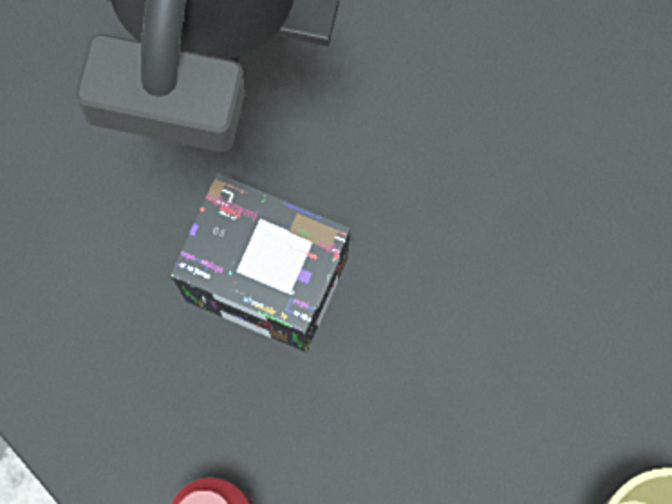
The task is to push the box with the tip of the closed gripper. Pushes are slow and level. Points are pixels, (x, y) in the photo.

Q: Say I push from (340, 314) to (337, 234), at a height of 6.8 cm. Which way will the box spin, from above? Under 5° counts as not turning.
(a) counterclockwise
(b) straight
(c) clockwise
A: a
